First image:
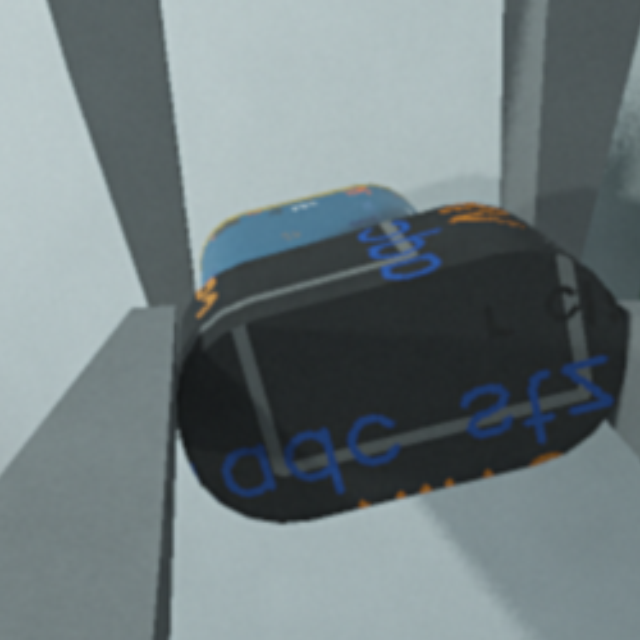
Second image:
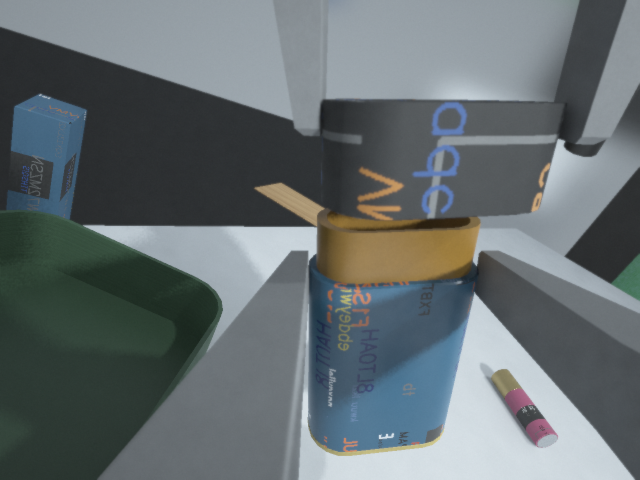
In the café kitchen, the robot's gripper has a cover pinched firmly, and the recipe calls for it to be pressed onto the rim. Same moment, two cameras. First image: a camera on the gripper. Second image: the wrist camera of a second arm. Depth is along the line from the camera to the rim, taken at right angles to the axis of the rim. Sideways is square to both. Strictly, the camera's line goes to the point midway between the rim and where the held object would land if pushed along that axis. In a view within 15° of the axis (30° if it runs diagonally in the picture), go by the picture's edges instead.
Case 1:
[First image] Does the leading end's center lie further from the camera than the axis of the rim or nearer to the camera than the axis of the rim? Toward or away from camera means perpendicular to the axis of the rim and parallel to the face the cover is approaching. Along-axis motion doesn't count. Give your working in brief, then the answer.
The first image: leading end at (364, 325), rim at (376, 404)
The second image: leading end at (428, 199), rim at (397, 216)
Let g be the gap along the axis, d the offset away from the first image's camera, and s the offset to the right in the first image
s ≈ 3.8 mm
In the first image it looks -12.2 mm out along the axis: 0.46 g + 0.89 d - 0.02 s = -12.2
In the second image it looks 5.4 mm out along the axis: 0.95 g + 0.27 d - 0.18 s = 5.4
Solving: g = 12.0 mm, d = -19.8 mm
=> Nearer

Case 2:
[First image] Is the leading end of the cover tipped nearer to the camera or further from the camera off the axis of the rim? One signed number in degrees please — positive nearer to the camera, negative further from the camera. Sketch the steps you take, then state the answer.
If it were straight, the cover would be seen about 23° from end-on
It's seen about 24° from end-on
Its rear end leans 24 - 23 = 1° further from the camera, so its leading end points nearer to the camera
=> 1

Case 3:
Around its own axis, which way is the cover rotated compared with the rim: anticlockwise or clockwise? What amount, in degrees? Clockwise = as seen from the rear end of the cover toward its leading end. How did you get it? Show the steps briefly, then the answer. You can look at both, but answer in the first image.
Across its leading end, its midline runs from (184, 373) to (551, 274)
Matched to the rim, that would run from (182, 367) to (553, 281)
So it's rolled about 2° anticlockwise
=> Anticlockwise, 2 deg

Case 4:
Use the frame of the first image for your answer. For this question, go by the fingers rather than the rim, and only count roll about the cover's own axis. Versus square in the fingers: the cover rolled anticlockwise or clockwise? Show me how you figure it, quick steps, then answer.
Across its leading end, its midline runs from (184, 373) to (551, 274)
Square in the fingers, that would run from (176, 327) to (553, 322)
So it's rolled about 16° anticlockwise
=> Anticlockwise

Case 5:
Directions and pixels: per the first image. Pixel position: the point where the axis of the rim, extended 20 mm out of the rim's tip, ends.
(400, 458)

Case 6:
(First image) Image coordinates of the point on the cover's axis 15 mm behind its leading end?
(382, 362)

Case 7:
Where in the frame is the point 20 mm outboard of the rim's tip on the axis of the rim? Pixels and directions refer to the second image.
(404, 157)

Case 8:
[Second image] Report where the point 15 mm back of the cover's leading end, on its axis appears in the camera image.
(435, 144)

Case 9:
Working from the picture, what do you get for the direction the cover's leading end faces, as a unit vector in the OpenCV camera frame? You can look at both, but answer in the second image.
[-0.01, 0.92, 0.40]

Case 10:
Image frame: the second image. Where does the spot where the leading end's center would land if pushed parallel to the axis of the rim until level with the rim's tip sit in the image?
(422, 239)

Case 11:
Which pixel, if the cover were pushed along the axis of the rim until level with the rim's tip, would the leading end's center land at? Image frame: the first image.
(351, 300)
